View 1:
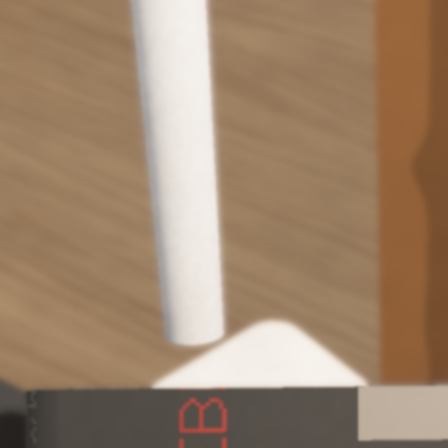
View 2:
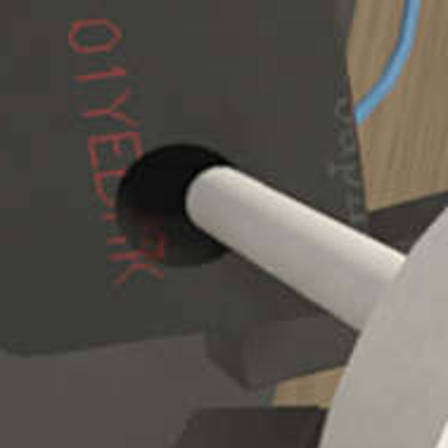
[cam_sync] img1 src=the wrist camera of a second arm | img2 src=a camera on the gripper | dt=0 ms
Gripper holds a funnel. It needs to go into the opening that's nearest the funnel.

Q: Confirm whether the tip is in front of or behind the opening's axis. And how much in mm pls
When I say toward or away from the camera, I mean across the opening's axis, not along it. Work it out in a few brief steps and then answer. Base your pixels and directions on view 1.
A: View 1: tip at (194, 334), opening at (182, 392)
View 2: tip at (218, 199), opening at (183, 206)
Let g be the gap along the axis, d the offset away from view 1's camera, and s the offset to the right in view 1
s ≈ 1.1 mm
In view 1 it looks 5.0 mm out along the axis: 1.0 g - 0.03 d = 5.0
In view 2 it looks 2.5 mm across the axis (right is positive): -0.9 d - 0.44 s = 2.5
Solving: g = 4.9 mm, d = -3.3 mm
Final answer: In front, 3.3 mm
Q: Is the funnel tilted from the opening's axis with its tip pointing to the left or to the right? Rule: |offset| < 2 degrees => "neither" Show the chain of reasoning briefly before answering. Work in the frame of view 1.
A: Tip at (194, 334)
20 mm back along its center line: (176, 104)
If it were straight, that would be at (194, 105)
The difference has a component of 17.3 px to the left
At about 12.14 px/mm, that's 17.3 / 12.14 = 1.4 mm
Its rear end leans asin(1.4 / 20) = 4° that way, so its tip points to the right
Final answer: Right
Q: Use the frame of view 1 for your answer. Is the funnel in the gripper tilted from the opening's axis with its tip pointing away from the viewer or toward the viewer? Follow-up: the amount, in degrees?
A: Away, 24 degrees
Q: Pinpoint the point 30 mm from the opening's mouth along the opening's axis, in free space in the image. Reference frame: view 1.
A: (181, 55)
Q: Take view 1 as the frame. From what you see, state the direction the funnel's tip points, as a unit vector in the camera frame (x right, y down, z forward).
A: [0.01, 0.93, 0.37]
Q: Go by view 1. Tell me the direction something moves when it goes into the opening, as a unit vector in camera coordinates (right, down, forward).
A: [0.01, 1.00, -0.04]
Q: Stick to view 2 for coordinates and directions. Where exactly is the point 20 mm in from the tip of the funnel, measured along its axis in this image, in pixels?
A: (332, 264)
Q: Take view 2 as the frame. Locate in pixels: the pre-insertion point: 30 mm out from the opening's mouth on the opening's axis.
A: (165, 349)
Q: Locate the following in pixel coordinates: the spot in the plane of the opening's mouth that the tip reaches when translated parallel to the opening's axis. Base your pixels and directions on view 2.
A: (220, 180)
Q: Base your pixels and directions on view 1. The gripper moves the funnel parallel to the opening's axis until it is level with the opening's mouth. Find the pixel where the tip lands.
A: (195, 391)
